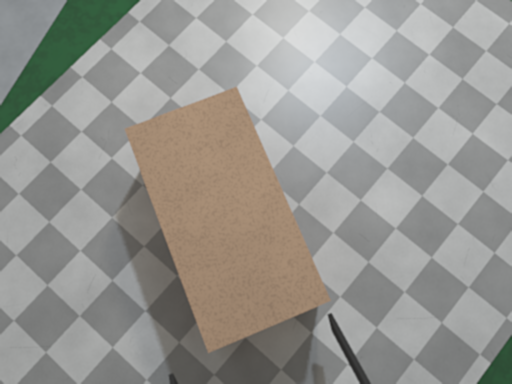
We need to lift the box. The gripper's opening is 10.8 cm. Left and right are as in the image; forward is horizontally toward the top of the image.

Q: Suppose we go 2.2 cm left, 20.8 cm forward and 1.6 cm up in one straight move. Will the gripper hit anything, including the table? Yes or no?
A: Yes
